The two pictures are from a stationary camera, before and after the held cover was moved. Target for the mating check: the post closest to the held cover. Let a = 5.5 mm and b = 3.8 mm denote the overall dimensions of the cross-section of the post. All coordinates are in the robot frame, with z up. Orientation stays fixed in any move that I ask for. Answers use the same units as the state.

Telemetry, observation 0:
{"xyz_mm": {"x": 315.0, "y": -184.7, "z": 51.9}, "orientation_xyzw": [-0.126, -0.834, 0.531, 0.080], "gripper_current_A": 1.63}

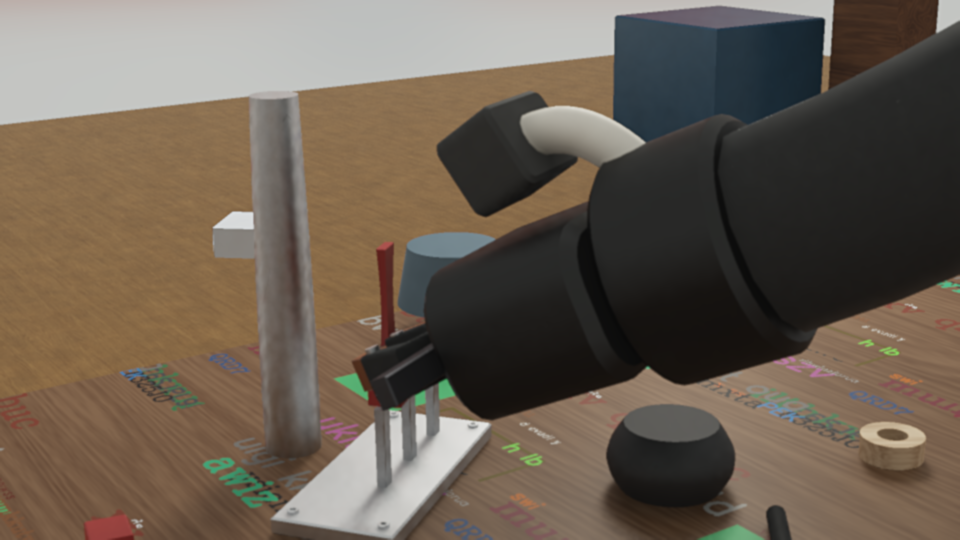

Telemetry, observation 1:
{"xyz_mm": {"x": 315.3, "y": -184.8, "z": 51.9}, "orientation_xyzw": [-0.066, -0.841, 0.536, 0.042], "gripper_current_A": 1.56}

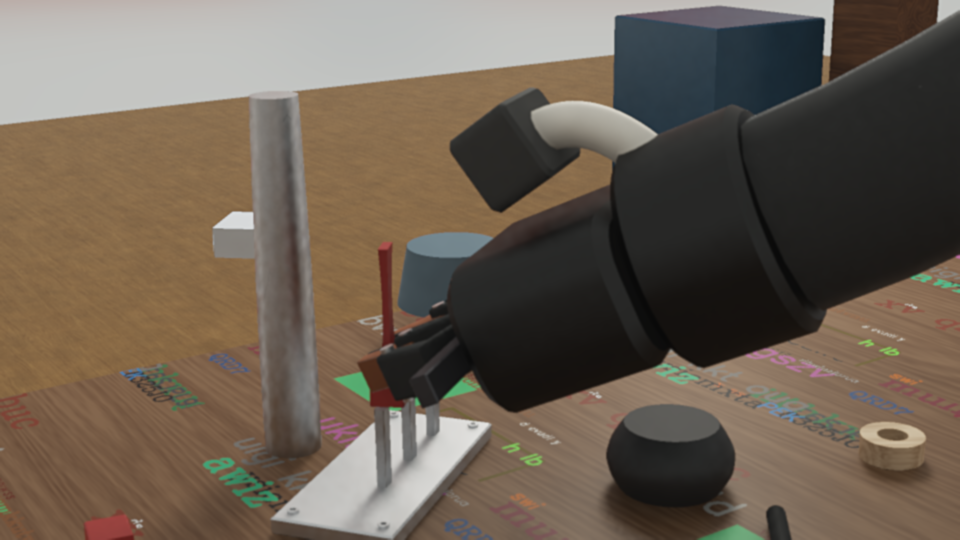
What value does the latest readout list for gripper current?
1.56 A

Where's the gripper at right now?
{"x": 315.3, "y": -184.8, "z": 51.9}

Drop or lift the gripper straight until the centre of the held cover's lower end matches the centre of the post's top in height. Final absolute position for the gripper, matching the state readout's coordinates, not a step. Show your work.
Now at {"x": 315.3, "y": -184.8, "z": 51.9}
Move by {"x": 0.0, "y": 0.0, "z": -3.1}
x: 315.3 + 0.0 = 315.3
y: -184.8 + 0.0 = -184.8
z: 51.9 - 3.1 = 48.8
=> {"x": 315.3, "y": -184.8, "z": 48.8}
